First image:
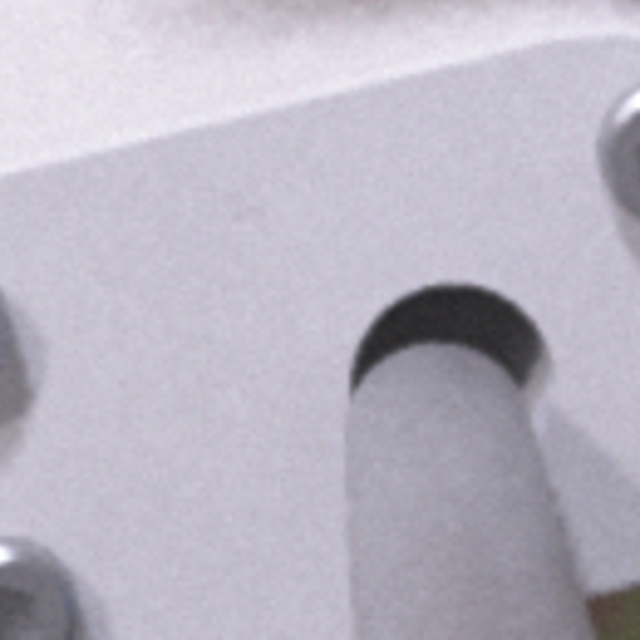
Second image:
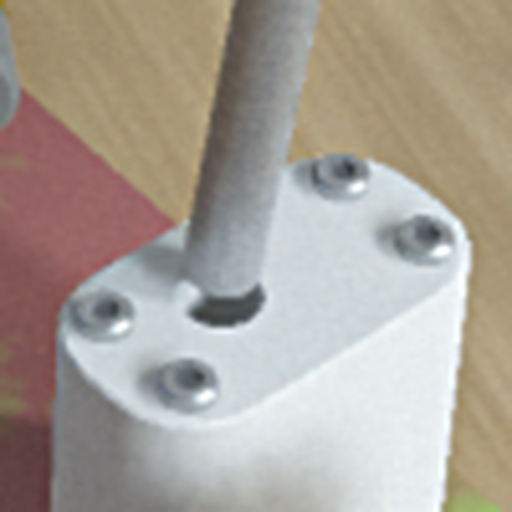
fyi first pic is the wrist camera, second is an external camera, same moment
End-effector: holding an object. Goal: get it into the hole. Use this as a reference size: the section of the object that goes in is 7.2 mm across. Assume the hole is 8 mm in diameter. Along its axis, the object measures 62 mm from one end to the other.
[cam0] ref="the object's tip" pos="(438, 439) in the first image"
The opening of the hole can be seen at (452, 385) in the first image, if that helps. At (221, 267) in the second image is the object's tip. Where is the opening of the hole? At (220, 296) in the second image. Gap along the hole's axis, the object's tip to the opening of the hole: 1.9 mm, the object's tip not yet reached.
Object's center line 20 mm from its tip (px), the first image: (465, 603)
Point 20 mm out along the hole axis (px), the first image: (521, 590)
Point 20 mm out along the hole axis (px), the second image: (231, 126)
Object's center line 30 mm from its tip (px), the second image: (272, 20)
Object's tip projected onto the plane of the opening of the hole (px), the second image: (220, 283)
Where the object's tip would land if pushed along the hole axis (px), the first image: (433, 422)

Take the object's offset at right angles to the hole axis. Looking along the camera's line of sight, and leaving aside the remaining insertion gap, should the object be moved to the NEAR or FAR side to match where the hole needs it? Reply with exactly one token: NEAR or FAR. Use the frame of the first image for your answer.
NEAR

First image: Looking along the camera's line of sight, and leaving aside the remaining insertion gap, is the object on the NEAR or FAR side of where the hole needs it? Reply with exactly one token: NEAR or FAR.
FAR

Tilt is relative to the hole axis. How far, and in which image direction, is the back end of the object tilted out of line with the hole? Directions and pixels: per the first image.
2° to the left

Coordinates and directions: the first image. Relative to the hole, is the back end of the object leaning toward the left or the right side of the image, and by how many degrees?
Toward the left side, 2 degrees

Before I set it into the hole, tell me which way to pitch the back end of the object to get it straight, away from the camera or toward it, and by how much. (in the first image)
Away from the camera by 6°

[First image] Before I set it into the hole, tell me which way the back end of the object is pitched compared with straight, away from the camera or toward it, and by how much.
Toward the camera by 6°

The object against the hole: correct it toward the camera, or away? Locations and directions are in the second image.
toward the camera
